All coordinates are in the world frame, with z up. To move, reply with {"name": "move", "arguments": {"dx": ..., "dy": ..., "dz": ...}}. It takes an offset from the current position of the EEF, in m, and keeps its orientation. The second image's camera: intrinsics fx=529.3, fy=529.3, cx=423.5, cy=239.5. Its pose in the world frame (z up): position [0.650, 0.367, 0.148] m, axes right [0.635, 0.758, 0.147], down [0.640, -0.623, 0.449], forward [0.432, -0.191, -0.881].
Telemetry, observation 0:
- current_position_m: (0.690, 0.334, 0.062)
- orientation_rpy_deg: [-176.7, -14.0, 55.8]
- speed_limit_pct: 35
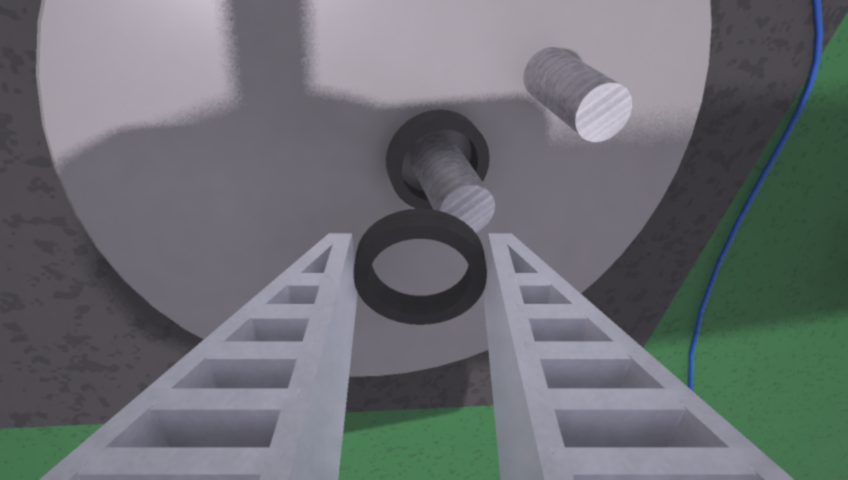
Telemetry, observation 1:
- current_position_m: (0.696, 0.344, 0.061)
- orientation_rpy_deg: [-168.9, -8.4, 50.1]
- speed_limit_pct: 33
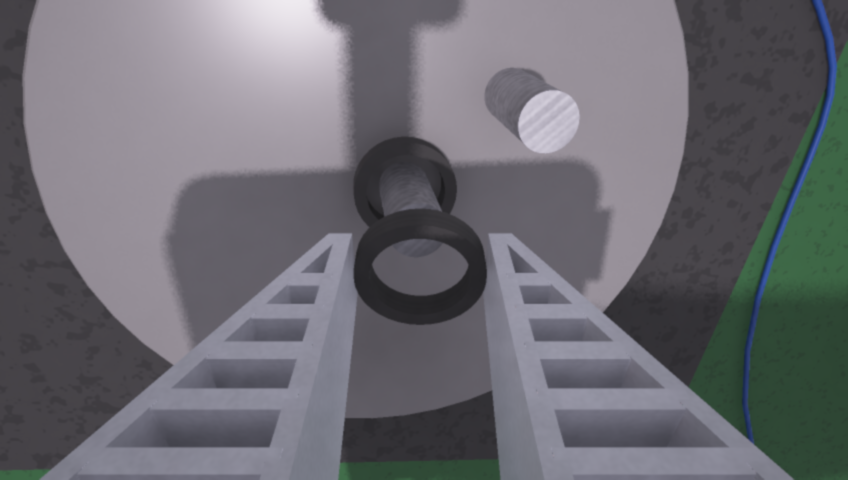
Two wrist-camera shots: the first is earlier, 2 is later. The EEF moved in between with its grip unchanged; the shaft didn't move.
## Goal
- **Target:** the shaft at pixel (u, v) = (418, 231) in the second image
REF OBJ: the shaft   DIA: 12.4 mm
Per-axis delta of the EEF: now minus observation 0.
(0.006, 0.010, -0.001)
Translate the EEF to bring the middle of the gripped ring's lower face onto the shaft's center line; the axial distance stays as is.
{"name": "move", "arguments": {"dx": -0.002, "dy": 0.002, "dz": 0.000}}
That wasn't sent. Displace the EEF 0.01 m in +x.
{"name": "move", "arguments": {"dx": 0.010, "dy": 0.000, "dz": 0.000}}
